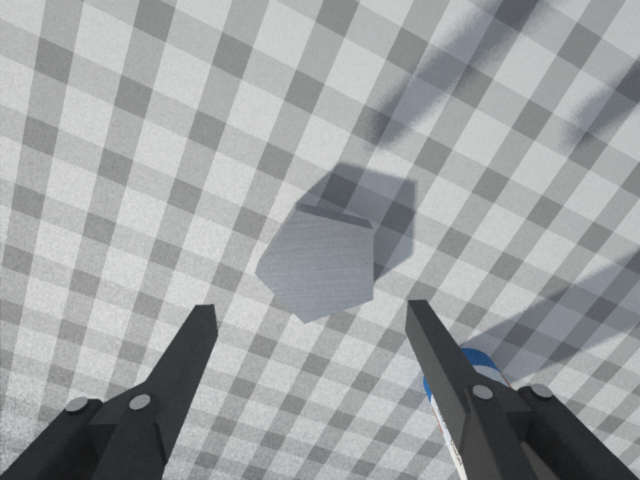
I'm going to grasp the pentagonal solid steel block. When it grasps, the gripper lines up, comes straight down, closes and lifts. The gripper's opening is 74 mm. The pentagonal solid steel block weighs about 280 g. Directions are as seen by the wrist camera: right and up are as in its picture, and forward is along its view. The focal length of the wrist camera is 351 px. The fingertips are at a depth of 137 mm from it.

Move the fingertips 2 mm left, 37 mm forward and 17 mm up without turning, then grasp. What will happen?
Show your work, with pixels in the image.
Open fingertips: (235, 269) and (384, 266)
Their height above the table: 10 mm
Way in: clear.
The fingers overlap it by 5 mm from their tips.
Width at the pads: 57 mm
Once gripped, the pads press on it head-on.
Weight: about 280 g
Center of mass: (319, 263), 3 mm horizontally from the middle of where it's gripped
The pads can hold that.
Answer: It's held firmly, and lifts cleanly.

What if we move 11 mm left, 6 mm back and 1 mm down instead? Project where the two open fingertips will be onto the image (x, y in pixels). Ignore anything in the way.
(181, 325) and (379, 320)

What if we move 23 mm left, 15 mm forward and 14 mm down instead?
(172, 344) and (344, 339)

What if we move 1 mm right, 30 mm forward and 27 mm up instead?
(237, 248) and (392, 245)

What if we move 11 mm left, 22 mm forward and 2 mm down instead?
(205, 313) and (369, 310)

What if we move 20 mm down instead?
(216, 373) and (406, 368)

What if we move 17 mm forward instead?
(228, 311) and (396, 307)
